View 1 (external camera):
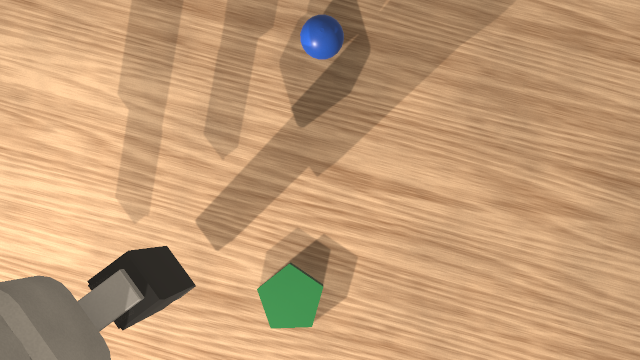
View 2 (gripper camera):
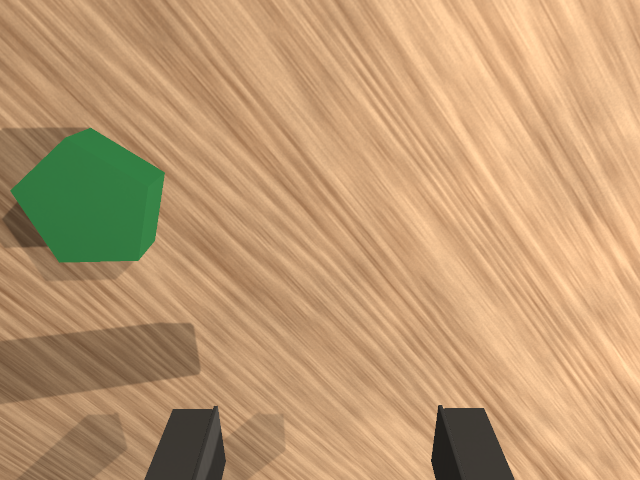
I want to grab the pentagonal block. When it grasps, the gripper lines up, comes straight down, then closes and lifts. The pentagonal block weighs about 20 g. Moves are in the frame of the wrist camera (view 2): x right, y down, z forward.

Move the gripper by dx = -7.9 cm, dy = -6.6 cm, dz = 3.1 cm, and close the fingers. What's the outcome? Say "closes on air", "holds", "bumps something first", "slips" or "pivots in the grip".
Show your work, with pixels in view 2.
Open fingertips: (25, 215) and (195, 213)
Their height above the table: 0.3 cm
Way in: clear.
The fingers overlap it by 1.4 cm from their tips.
Width at the pads: 4.2 cm
Once gripped, the pads press on it about 20° from head-on.
Weight: about 20 g
Center of mass: (96, 201), 0.6 cm horizontally from the middle of where it's gripped
The pads can hold that.
Answer: holds
